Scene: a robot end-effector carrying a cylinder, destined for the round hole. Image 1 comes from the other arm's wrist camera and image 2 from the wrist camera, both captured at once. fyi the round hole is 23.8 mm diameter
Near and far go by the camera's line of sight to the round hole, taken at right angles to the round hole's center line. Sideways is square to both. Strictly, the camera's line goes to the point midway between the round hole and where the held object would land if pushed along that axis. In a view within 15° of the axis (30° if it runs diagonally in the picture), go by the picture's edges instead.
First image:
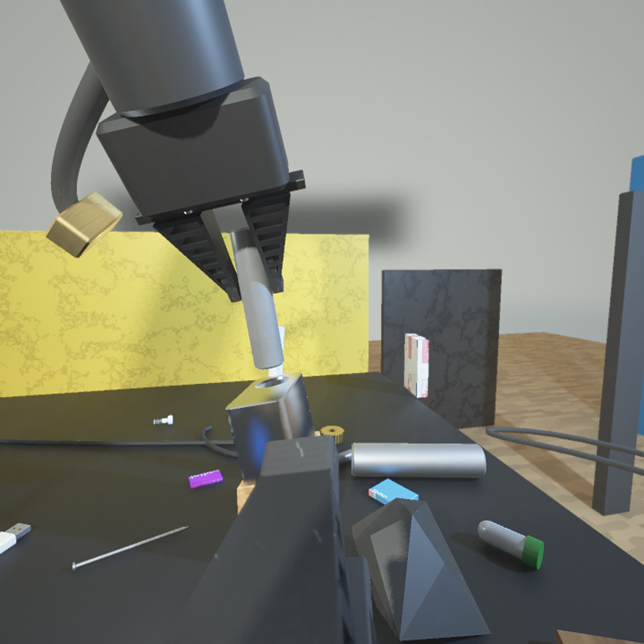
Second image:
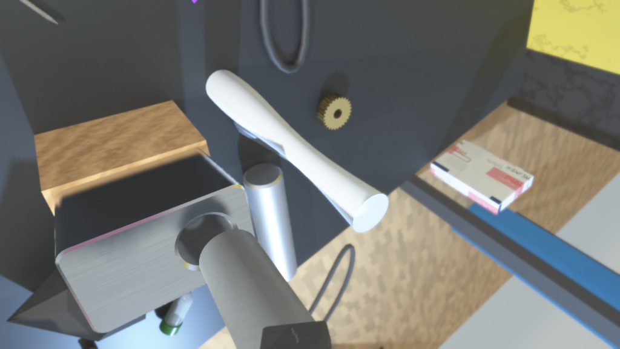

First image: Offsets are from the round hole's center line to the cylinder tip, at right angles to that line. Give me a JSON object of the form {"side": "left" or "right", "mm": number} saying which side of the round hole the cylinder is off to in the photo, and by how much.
{"side": "right", "mm": 1}
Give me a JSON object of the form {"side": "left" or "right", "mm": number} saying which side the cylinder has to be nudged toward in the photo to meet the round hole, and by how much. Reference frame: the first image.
{"side": "left", "mm": 1}
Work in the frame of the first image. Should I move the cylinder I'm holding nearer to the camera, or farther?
I should move it nearer.
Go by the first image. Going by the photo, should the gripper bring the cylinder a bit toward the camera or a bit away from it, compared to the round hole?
A bit toward the camera, 4 mm.
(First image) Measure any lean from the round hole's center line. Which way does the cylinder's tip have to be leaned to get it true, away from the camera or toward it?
Toward
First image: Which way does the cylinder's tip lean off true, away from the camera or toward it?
Away
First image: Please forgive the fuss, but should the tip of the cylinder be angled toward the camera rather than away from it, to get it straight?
Yes
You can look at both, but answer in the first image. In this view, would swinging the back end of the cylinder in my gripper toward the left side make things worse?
No
